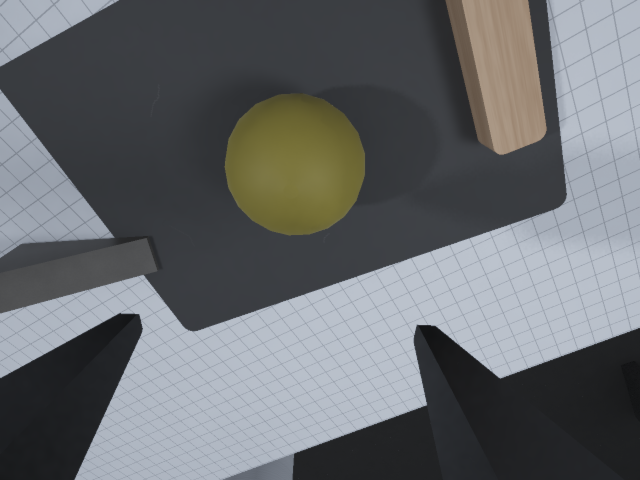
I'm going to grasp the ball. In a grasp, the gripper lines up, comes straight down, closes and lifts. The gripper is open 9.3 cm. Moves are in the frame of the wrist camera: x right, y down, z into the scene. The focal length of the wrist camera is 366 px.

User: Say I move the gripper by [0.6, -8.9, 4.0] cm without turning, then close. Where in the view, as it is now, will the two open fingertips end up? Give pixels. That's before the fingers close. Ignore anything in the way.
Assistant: [197, 103] and [404, 113]

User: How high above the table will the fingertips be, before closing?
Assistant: 4.7 cm

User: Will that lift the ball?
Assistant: No

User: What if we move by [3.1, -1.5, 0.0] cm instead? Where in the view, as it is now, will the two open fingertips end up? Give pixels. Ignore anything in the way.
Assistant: [233, 277] and [506, 288]

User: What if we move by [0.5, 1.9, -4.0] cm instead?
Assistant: [75, 444] and [479, 456]

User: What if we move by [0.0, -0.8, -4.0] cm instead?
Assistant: [56, 325] and [459, 341]
